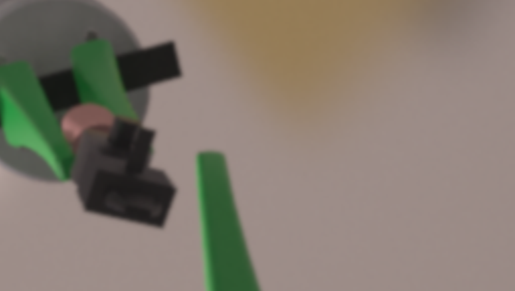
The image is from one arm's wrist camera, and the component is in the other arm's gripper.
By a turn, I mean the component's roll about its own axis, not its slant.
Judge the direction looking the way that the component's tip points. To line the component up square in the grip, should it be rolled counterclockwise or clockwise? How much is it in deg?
31° clockwise
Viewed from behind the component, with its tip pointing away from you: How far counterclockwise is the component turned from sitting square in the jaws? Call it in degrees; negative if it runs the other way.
+31
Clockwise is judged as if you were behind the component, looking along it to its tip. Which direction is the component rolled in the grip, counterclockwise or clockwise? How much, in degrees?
31° counterclockwise
